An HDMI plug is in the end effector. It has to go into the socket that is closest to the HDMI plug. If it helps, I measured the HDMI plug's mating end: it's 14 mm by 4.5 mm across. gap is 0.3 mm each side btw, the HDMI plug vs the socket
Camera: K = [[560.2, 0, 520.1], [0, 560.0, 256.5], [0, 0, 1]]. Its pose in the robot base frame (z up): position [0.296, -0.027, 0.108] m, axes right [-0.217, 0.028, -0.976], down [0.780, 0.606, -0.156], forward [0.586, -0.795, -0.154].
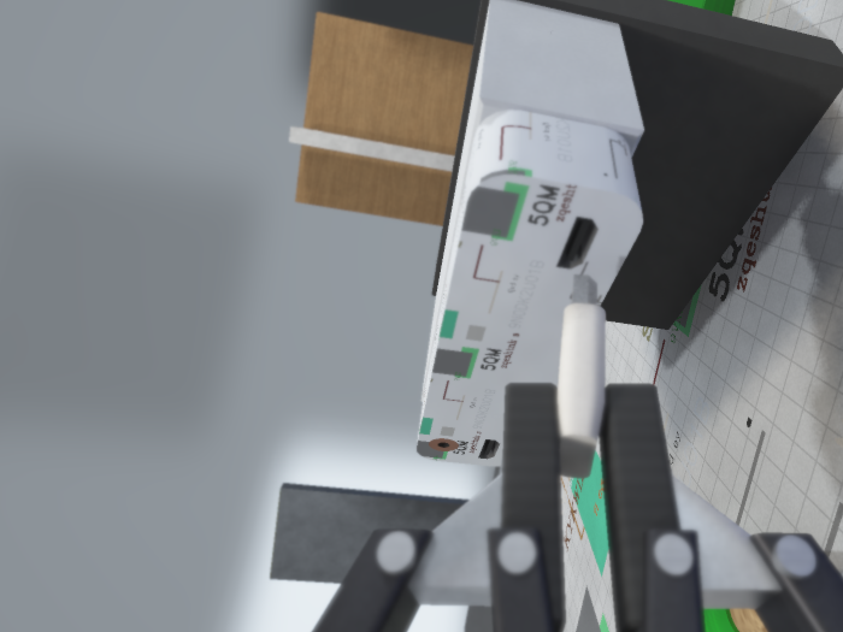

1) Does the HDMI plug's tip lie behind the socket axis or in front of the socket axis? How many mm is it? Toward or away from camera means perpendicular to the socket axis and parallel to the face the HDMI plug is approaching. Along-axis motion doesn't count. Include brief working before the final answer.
Tip at (583,298), socket at (578,244)
Gap along the axis ≈ 7.8 mm
Pushed straight in, it lands at (580,268)
Its miss has a component of 23.6 px away from the viewer
Scale that way ≈ 3.39 px/mm
Offset = 23.6 / 3.39 = 7.0 mm
=> Behind, 7.0 mm
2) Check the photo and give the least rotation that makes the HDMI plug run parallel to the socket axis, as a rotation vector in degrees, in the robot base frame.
[-6, 1, 0]
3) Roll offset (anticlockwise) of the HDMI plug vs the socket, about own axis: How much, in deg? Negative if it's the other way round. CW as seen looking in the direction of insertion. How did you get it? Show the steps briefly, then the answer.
Across its tip, its midline runs from (571,297) to (595,299)
Matched to the socket, that would run from (572,295) to (594,301)
So it's rolled about 13° anticlockwise
=> +13
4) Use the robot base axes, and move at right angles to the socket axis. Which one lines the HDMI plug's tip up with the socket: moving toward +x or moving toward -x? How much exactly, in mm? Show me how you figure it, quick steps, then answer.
Move to the right ≈ -0.2 mm, along [-0.34, 0.06, -0.94]
Move away from the viewer ≈ -7.0 mm, along [0.92, -0.17, -0.35]
x: -0.2 × -0.34 + -7.0 × 0.92 = -6.4 mm
=> -x, 6.4 mm
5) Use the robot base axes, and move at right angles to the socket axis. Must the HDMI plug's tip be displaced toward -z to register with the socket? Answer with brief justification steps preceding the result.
Move to the right ≈ -0.2 mm, along [-0.34, 0.06, -0.94]
Move away from the viewer ≈ -7.0 mm, along [0.92, -0.17, -0.35]
z: -0.2 × -0.94 + -7.0 × -0.35 = 2.6 mm
=> No
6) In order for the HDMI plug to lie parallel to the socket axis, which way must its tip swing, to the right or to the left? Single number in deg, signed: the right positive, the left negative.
-6
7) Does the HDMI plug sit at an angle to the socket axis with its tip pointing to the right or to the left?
Right
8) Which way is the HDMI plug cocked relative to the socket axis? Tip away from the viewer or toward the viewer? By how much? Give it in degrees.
Away, 2 deg
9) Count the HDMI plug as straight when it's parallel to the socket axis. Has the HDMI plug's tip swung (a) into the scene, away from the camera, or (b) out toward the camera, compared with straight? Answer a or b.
a
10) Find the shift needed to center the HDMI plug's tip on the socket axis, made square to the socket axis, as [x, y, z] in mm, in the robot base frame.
[-6.4, 1.1, 2.6]
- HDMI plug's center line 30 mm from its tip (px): (576,444)
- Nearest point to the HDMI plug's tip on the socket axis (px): (580,275)
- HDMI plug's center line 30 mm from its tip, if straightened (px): (595,447)
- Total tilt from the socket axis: 6 deg
